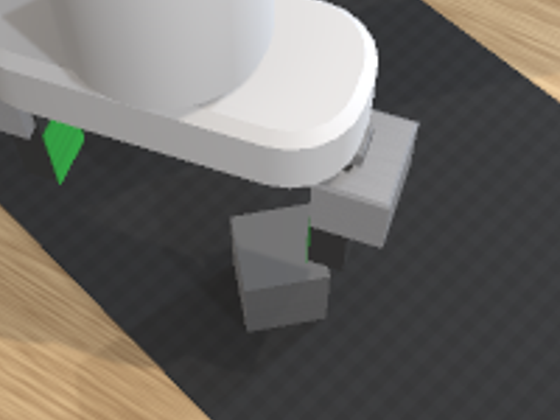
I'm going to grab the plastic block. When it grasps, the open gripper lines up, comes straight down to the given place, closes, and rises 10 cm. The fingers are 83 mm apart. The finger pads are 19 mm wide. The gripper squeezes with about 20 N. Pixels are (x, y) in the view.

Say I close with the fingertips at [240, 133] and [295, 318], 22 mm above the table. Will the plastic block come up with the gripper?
Yes
